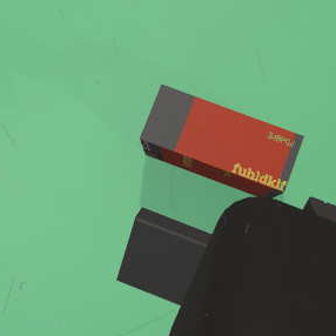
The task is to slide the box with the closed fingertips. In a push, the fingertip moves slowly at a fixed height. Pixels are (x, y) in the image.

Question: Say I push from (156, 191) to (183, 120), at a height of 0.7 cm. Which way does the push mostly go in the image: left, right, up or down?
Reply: up

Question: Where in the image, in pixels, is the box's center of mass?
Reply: (218, 146)

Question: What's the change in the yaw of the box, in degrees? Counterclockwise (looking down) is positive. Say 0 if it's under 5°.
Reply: -35
